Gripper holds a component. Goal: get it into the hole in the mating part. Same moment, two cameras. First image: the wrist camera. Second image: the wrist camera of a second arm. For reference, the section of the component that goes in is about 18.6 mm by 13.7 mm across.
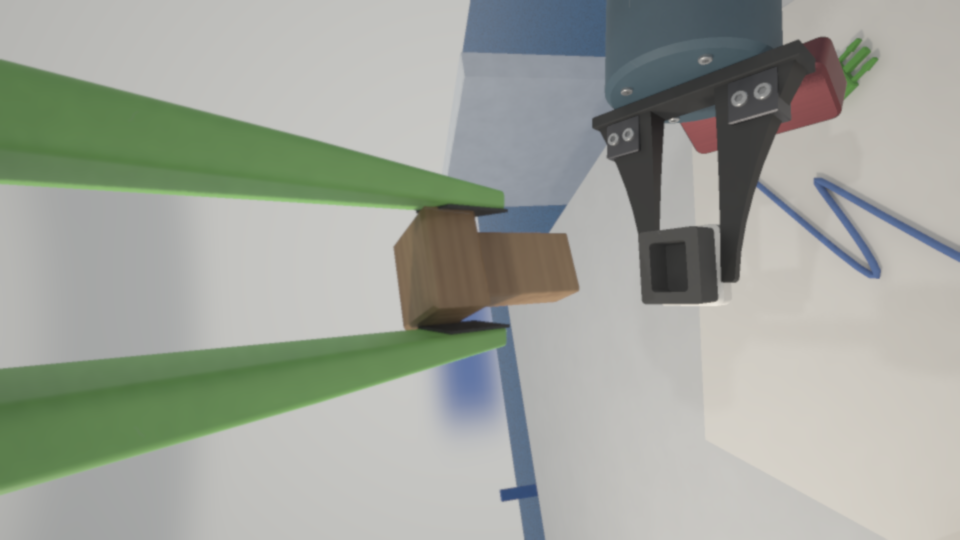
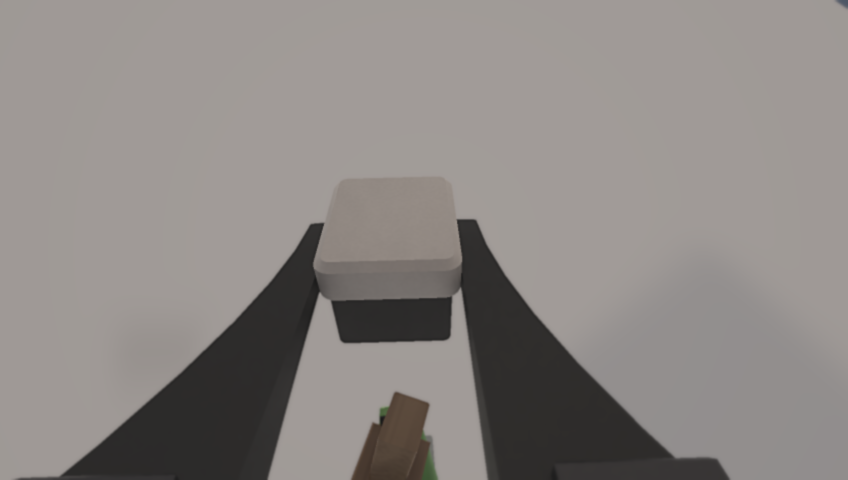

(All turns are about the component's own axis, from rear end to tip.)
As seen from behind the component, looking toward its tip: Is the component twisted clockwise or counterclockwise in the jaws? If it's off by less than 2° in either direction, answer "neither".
counterclockwise

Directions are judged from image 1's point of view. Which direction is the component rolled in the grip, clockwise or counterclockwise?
counterclockwise

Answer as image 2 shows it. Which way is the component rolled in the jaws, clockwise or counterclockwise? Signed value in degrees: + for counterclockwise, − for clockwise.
-18.4

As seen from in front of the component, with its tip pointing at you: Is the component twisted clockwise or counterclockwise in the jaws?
clockwise

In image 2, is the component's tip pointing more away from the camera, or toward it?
toward

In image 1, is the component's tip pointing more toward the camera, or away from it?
away
